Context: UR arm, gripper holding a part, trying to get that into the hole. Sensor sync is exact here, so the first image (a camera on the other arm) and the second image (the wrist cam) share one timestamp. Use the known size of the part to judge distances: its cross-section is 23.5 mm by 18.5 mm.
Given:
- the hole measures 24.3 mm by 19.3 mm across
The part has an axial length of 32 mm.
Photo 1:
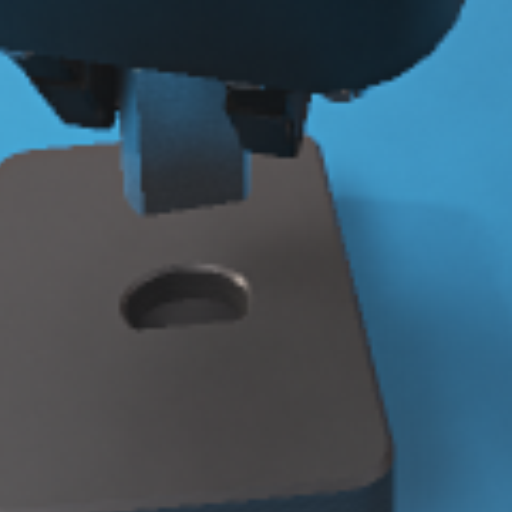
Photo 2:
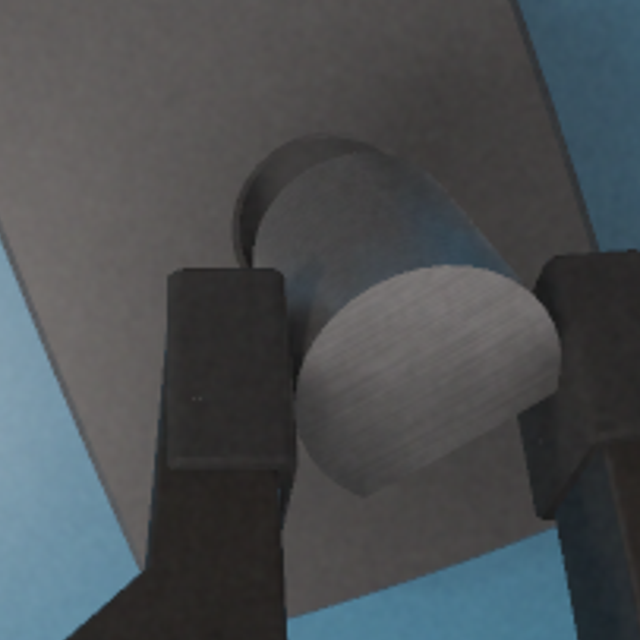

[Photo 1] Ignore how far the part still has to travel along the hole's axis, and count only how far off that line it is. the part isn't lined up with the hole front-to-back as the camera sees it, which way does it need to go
forward, toward the camera
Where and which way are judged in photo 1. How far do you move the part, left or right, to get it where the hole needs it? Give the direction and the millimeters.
2 mm left
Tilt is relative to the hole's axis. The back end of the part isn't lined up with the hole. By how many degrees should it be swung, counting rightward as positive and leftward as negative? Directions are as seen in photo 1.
-3.0°
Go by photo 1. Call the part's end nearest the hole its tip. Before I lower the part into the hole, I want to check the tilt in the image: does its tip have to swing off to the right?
Yes
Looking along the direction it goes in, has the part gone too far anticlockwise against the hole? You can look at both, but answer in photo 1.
Yes
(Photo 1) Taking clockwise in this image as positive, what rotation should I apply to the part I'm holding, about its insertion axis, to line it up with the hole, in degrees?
+9.1°
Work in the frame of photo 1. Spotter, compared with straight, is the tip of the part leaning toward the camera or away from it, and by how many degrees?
Away from the camera, 9.1°
